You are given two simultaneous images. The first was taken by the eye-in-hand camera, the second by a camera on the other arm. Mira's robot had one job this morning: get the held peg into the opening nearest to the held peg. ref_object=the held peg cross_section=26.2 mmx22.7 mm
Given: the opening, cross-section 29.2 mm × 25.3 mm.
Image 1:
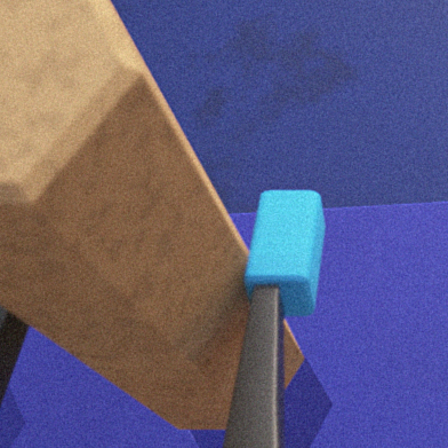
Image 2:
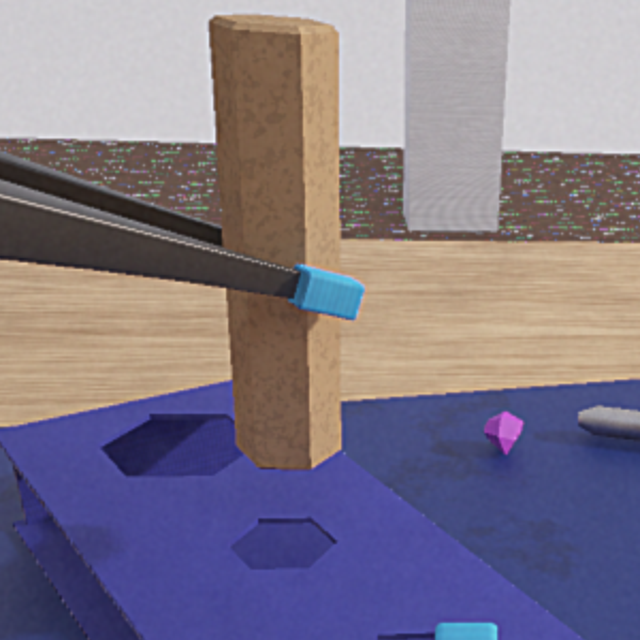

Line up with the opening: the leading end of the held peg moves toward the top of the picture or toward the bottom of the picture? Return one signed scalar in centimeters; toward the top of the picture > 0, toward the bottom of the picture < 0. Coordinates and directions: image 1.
-0.35
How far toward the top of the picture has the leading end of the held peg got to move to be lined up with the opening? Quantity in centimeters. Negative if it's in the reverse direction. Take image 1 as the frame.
-0.35
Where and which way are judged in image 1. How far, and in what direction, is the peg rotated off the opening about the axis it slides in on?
3 degrees clockwise
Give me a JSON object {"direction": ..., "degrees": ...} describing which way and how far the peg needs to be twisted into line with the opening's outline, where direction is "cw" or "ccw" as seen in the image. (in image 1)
{"direction": "ccw", "degrees": 3}
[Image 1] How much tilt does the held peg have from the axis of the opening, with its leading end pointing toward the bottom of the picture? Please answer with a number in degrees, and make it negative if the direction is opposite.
1
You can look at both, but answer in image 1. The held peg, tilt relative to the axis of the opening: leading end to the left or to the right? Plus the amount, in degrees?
0°
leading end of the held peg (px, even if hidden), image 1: (227, 360)
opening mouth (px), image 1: (256, 409)
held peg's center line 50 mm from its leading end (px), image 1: (143, 263)
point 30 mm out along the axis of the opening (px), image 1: (222, 377)
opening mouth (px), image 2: (282, 542)
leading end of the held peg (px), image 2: (289, 451)
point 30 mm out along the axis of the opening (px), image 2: (275, 441)
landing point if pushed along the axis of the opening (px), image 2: (294, 538)
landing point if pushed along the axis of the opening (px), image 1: (257, 390)
